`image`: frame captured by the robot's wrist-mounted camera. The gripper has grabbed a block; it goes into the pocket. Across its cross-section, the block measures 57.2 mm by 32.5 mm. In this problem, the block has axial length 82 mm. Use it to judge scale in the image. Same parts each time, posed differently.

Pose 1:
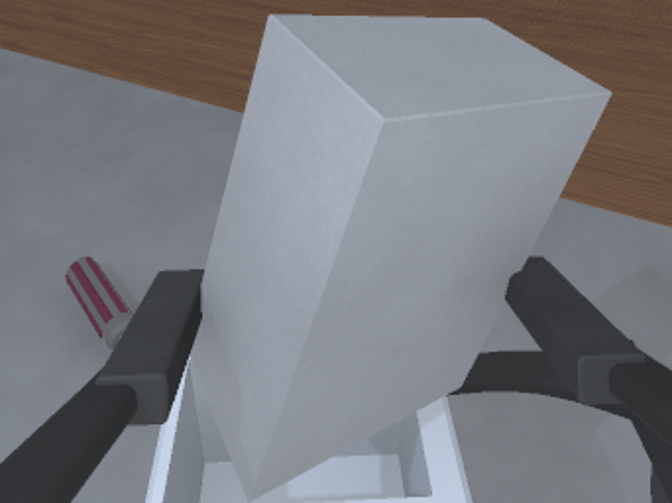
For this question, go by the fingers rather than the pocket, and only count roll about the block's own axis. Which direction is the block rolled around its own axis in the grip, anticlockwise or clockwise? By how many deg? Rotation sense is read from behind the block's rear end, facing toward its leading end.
30° anticlockwise
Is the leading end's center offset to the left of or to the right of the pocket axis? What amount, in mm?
8 mm right
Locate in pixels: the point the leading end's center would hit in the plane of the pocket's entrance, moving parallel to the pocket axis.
(328, 417)

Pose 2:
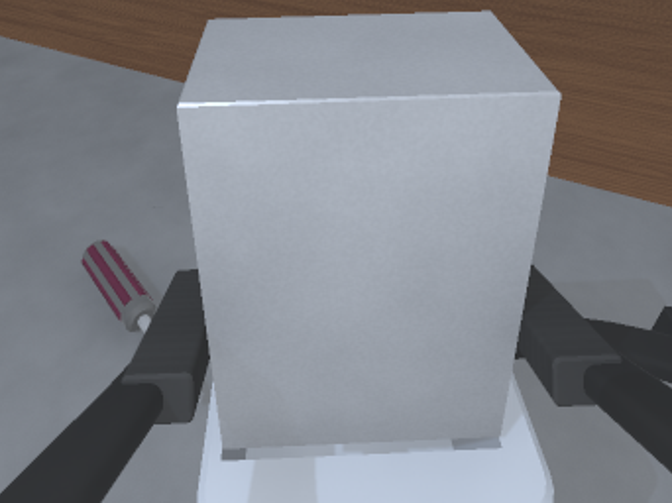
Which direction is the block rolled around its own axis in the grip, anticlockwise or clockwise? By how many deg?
0°
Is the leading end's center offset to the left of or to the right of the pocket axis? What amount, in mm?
0 mm
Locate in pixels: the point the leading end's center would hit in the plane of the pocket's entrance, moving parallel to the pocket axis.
(354, 375)

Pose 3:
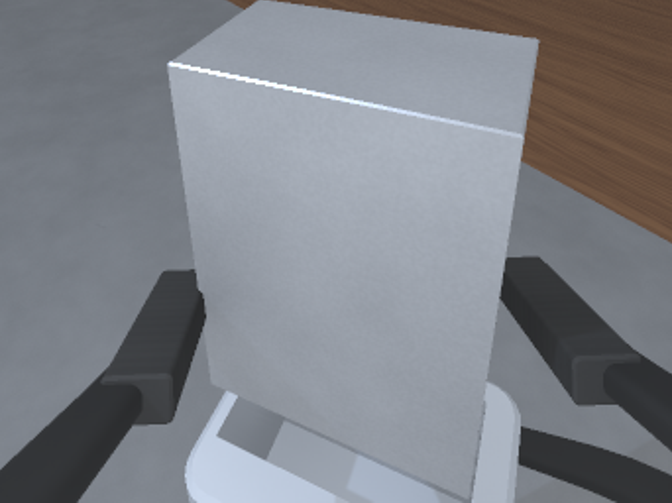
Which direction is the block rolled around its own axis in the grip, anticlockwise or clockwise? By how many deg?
25° clockwise
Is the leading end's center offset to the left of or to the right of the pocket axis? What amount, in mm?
0 mm
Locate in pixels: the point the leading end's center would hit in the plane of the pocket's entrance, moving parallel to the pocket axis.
(353, 418)

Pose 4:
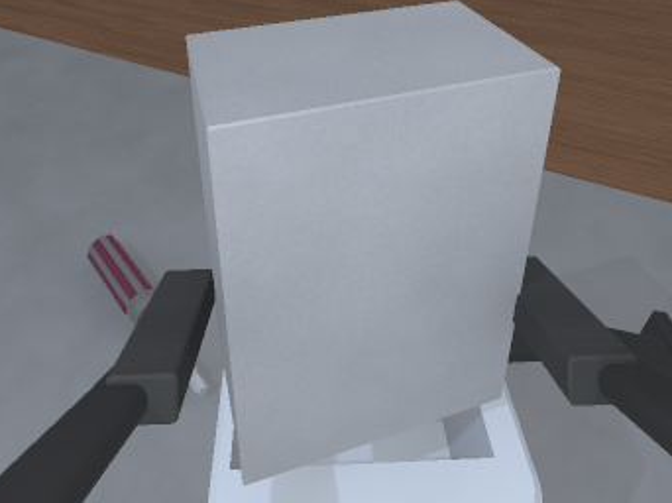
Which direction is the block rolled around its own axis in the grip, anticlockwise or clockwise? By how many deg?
15° anticlockwise
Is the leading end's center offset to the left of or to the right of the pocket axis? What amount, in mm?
1 mm left
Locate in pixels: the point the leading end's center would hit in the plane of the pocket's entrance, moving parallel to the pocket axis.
(352, 400)

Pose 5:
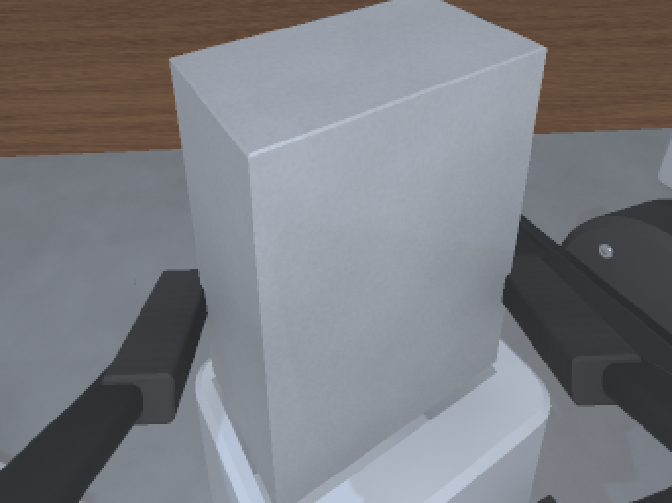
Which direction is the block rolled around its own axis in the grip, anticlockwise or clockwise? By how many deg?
29° anticlockwise
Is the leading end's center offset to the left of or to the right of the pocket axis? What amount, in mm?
0 mm
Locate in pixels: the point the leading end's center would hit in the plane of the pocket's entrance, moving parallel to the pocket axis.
(354, 376)
